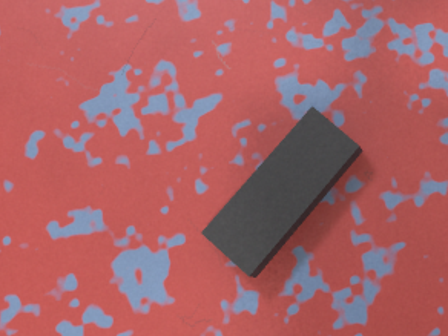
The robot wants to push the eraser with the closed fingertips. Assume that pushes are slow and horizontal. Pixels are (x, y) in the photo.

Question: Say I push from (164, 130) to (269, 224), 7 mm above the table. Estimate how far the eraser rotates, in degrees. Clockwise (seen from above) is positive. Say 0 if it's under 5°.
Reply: -43
